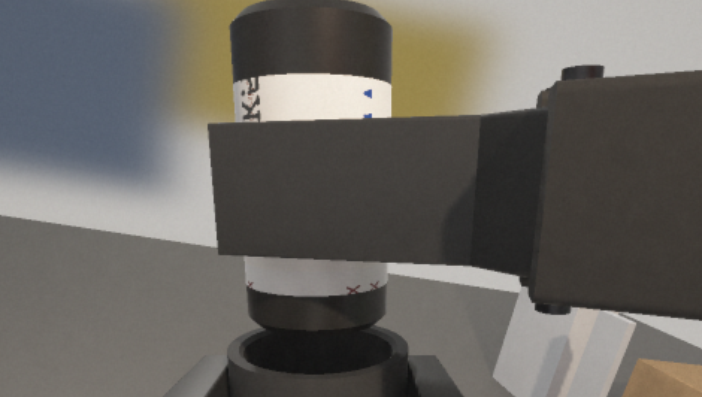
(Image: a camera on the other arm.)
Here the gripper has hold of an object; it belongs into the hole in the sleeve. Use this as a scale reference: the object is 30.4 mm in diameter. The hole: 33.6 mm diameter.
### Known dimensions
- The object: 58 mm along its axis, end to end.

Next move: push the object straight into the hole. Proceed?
Yes. It's lined up and straight, so slide it straight in.
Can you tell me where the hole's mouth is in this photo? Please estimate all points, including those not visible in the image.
(318, 344)
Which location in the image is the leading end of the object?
(318, 318)
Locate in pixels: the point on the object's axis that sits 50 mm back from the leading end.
(312, 68)
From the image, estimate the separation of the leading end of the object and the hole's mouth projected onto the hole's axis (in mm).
6.1 mm
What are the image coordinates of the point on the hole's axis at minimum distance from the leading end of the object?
(318, 318)
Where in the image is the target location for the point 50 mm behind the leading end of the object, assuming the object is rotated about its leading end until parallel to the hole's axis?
(312, 68)
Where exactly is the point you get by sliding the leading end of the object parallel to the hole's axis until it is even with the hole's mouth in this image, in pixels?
(318, 344)
